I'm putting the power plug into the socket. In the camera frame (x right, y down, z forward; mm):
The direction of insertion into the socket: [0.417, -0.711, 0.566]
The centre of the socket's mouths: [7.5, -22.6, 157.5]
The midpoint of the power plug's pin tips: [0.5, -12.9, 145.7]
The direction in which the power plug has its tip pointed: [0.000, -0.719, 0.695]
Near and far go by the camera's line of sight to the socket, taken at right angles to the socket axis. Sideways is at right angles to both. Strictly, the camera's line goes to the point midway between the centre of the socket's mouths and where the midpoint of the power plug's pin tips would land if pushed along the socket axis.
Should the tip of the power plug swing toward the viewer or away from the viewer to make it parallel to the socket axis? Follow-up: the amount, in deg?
14.8 degrees toward
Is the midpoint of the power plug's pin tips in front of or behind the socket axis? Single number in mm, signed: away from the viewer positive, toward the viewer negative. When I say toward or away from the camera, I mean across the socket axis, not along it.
-3.0
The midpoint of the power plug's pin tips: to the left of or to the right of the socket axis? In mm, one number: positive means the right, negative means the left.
-1.3
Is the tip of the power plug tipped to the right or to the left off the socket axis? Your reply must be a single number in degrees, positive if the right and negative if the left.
-20.7
